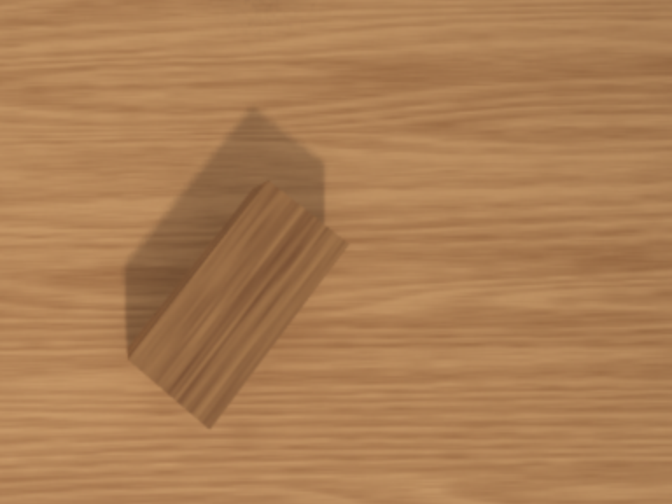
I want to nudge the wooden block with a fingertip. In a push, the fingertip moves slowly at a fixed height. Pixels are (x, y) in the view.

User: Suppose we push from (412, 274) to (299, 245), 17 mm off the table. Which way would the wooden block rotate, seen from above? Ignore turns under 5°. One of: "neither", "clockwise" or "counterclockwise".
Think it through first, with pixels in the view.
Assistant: In the view, it goes mostly left.
The center of mass is at (233, 298). Projected to the push's height, it's at (237, 299).
The push's line passes above the center of mass.
Pushing left, above the center of mass, turns it counterclockwise.
Answer: counterclockwise
